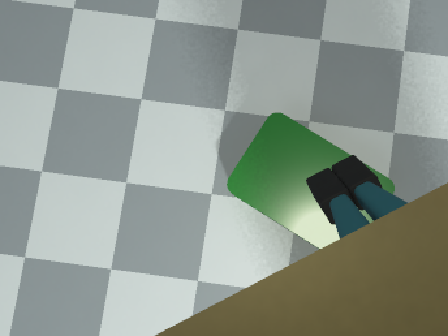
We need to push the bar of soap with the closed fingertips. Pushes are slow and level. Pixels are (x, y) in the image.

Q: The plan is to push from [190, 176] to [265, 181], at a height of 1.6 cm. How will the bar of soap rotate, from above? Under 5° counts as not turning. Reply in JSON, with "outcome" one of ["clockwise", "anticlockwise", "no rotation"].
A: {"outcome": "no rotation"}
